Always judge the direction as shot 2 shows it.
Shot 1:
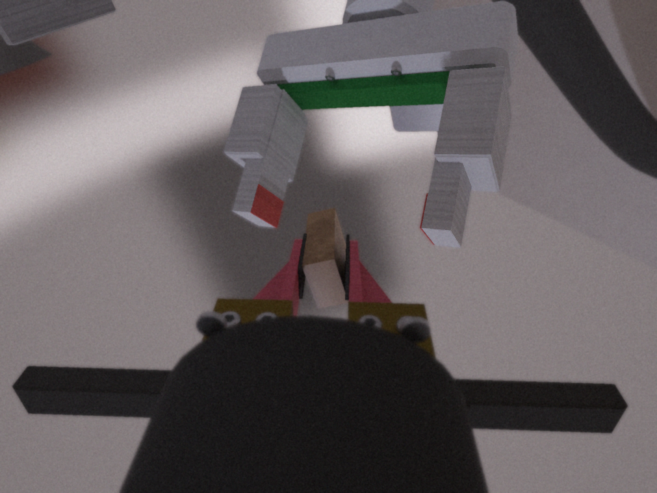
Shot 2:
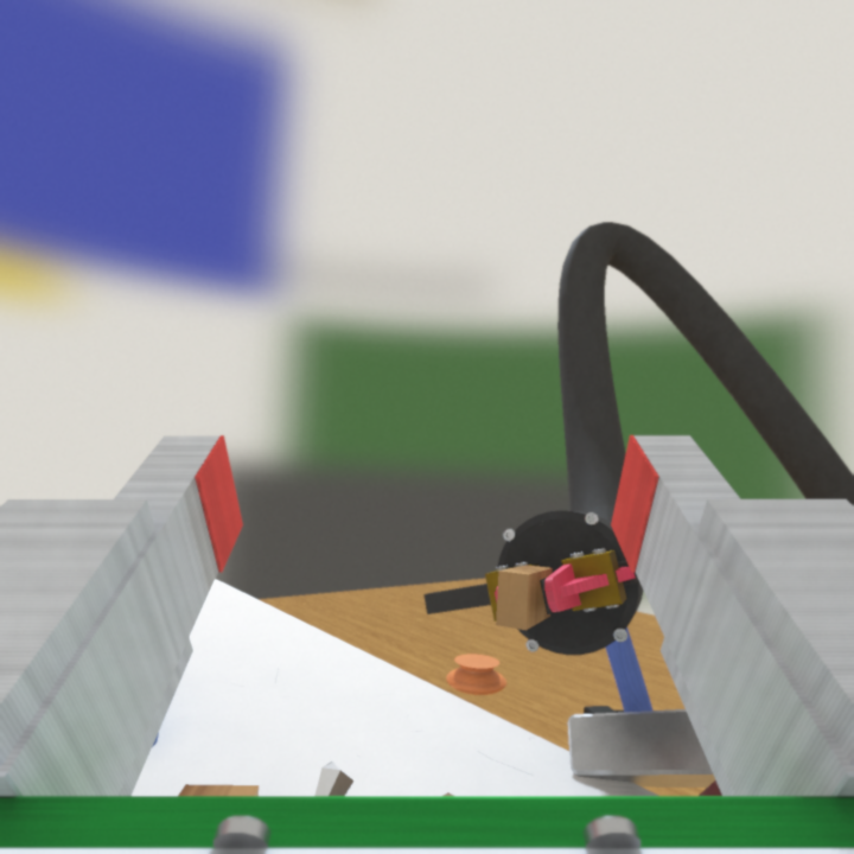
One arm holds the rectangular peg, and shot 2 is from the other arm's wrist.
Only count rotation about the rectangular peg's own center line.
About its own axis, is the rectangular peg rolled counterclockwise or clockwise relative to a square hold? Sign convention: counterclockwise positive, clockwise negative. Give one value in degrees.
-15.4
